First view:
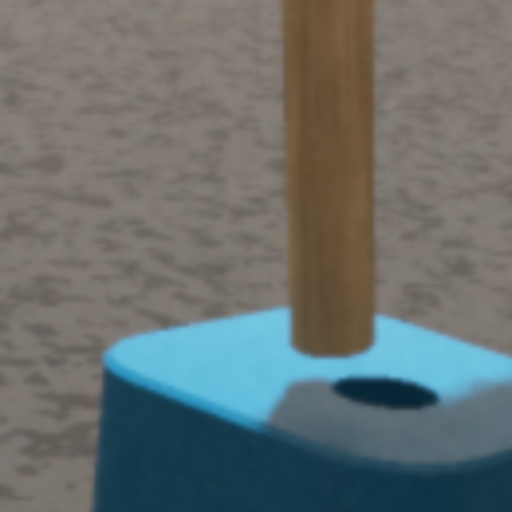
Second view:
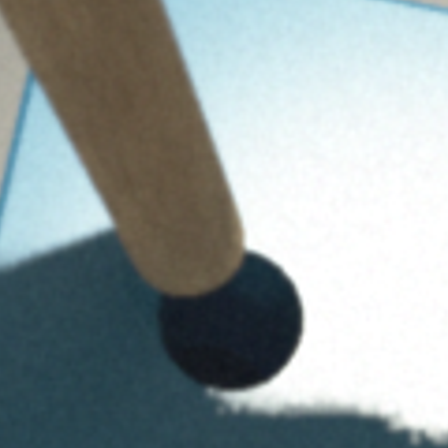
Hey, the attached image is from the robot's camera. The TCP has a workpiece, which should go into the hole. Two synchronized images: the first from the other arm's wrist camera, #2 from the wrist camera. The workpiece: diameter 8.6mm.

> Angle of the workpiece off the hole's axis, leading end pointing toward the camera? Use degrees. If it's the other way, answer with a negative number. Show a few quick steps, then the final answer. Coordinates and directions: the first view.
If it were straight, the workpiece would be seen about 74° from end-on
It's seen about 67° from end-on
Its rear end leans 74 - 67 = 7° toward the camera, so its leading end points away from the camera
So: -7

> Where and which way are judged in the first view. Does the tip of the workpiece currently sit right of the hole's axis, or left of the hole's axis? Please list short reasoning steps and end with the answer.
Leading end at [332, 342], hole at [386, 392]
Gap along the axis ≈ 4.8 mm
Pushed straight in, it lands at [327, 387]
Its miss has a component of 58.6 px left
Scale that way ≈ 9.9 px/mm
Offset = 58.6 / 9.9 = 5.9 mm
So: left

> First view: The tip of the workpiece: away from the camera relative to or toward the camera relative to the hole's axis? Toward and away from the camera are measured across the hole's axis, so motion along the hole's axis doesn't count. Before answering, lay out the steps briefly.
The first view: leading end at [332, 342], hole at [386, 392]
The second view: leading end at [187, 238], hole at [232, 318]
Let g be the gap along the axis, d the offset away from the first view's camera, and s the offset to the right in the first view
s ≈ -5.9 mm
In the first view it looks 4.3 mm out along the axis: 0.96 g + 0.29 d = 4.3
In the second view it looks -4.7 mm across the axis (right is positive): 0.73 d + 0.68 s = -4.7
Solving: g = 4.8 mm, d = -0.9 mm
So: toward

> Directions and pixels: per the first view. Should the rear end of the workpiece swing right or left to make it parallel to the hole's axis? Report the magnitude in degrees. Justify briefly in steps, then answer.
Leading end at [332, 342]
30 mm back along its center line: [328, 52]
If it were straight, that would be at [365, 45]
The difference has a component of 35.6 px left
At about 10.43 px/mm, that's 35.6 / 10.43 = 3.4 mm
Its rear end leans asin(3.4 / 30) = 7° that way, so its leading end points right
So: 7° right
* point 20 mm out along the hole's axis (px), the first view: [408, 199]
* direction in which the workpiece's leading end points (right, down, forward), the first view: [0.01, 0.92, 0.40]
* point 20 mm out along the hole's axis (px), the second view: [250, 253]
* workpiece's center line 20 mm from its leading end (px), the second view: [148, 151]
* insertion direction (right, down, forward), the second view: [0.00, 0.29, 0.96]
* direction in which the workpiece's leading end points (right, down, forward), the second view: [0.17, 0.33, 0.93]
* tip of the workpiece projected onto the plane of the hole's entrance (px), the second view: [184, 254]

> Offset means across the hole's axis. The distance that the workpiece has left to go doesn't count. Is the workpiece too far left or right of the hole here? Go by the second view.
left

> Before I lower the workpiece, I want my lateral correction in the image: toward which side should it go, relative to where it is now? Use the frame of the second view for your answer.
The right.
